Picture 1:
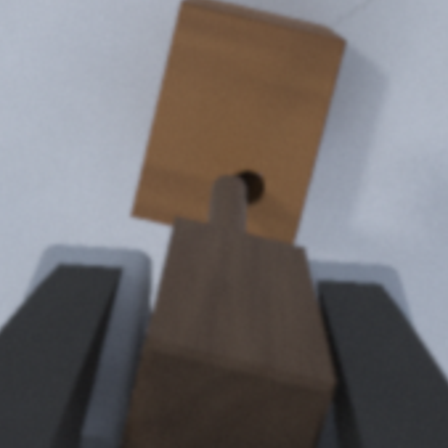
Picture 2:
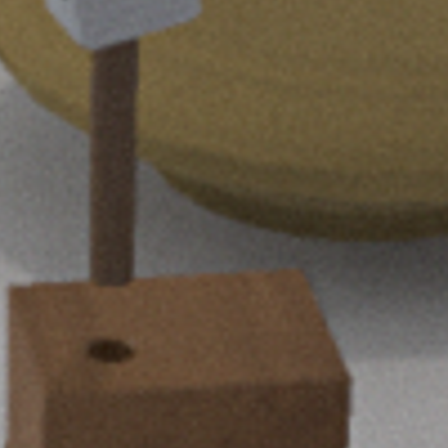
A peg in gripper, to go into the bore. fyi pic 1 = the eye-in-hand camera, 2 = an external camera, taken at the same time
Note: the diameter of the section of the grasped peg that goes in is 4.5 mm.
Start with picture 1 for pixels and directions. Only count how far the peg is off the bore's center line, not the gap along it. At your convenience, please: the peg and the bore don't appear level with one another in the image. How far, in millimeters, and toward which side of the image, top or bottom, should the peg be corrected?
Toward the bottom, 1.0 mm
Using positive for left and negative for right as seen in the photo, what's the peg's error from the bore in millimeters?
+2.6 mm
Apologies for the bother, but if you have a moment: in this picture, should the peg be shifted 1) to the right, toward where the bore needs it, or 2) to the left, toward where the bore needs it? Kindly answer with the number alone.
1
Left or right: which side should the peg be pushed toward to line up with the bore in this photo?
right
